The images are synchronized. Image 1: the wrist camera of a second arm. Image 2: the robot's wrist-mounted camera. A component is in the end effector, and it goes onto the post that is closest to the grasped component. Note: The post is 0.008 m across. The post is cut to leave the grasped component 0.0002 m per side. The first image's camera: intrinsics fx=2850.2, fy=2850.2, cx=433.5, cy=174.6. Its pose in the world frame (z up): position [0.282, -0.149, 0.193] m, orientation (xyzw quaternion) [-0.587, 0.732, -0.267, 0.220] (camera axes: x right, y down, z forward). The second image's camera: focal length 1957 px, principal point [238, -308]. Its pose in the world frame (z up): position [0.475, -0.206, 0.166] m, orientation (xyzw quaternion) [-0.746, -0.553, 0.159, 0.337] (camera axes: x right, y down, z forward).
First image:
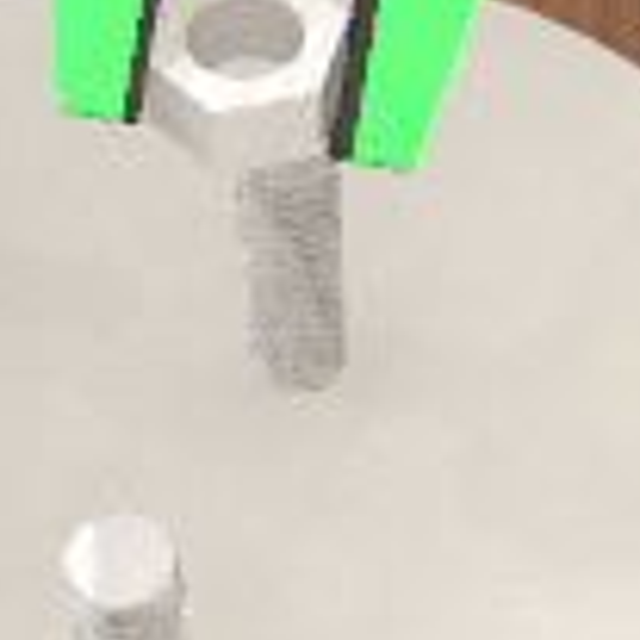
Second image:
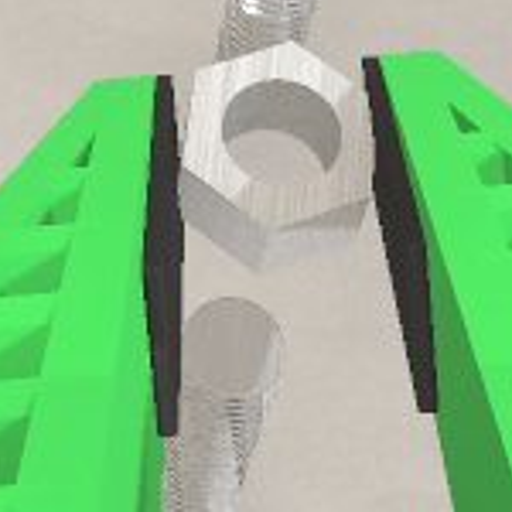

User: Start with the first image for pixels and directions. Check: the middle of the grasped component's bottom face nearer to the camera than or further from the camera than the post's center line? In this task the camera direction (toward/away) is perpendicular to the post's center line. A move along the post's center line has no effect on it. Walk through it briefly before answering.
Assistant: The first image: lower end at [249, 101], post at [284, 147]
The second image: lower end at [268, 181], post at [233, 345]
Let g be the gap along the axis, d the offset away from the first image's camera, and s the offset to the right in the first image
s ≈ -2.3 mm
In the first image it looks 3.4 mm out along the axis: 0.66 g + 0.75 d + 0.01 s = 3.4
In the second image it looks 11.2 mm out along the axis: 0.43 g - 0.79 d - 0.44 s = 11.2
Solving: g = 12.3 mm, d = -6.2 mm
Answer: Nearer
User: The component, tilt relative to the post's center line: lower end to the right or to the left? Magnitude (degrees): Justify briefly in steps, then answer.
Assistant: Lower end at [249, 101]
10 mm back along its center line: [242, 3]
If it were straight, that would be at [240, 3]
The difference has a component of 2.3 px to the right
At about 14.71 px/mm, that's 2.3 / 14.71 = 0.2 mm
Its upper end leans asin(0.2 / 10) = 1° that way, so its lower end points to the left
Answer: Left, 1°
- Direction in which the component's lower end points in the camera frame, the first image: [-0.01, 0.65, 0.76]
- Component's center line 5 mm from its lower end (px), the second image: [278, 145]
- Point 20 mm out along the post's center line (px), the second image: [274, 211]
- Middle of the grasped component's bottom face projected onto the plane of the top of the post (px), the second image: [245, 262]
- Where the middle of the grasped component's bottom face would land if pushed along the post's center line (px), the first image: [258, 212]
